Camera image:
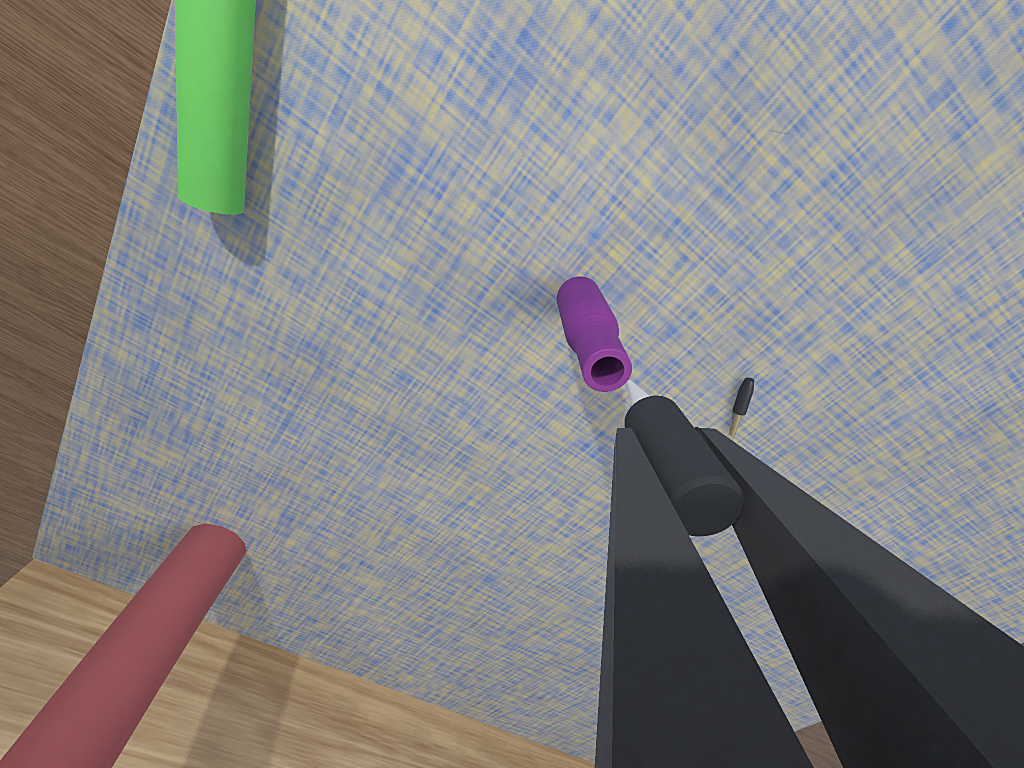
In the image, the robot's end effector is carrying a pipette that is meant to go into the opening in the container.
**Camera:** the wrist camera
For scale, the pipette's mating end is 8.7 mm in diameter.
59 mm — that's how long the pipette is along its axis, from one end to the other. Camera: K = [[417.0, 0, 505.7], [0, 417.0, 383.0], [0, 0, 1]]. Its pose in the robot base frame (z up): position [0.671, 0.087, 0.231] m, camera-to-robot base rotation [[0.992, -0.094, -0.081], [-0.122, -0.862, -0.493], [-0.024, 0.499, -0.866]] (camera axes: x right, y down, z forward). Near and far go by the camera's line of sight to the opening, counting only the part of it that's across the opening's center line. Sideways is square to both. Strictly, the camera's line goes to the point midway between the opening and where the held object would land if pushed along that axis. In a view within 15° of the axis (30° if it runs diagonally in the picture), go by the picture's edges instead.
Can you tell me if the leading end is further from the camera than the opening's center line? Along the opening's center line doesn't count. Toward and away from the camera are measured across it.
No

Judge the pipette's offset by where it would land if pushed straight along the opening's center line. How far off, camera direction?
9.1 mm too close to the camera.

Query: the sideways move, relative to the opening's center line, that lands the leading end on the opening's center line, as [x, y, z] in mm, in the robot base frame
[-1.9, -10.4, 0.0]

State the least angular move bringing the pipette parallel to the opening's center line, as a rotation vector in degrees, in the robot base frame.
[5, -1, 0]

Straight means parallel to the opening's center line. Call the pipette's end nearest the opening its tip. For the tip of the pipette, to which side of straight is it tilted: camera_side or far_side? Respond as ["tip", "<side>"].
["tip", "far_side"]

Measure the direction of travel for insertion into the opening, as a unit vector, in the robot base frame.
[0.00, 0.00, -1.00]

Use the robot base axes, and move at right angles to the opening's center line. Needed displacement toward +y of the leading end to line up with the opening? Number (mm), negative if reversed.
-10.4
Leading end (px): [629, 382]
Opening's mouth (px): [607, 371]
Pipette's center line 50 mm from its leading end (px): [689, 482]
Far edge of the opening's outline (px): [613, 384]
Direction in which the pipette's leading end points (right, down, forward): [0.02, -0.42, 0.91]
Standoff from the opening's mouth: 27.1 mm
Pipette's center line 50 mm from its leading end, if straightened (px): [684, 499]
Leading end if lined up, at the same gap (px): [622, 410]
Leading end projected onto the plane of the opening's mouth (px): [612, 346]
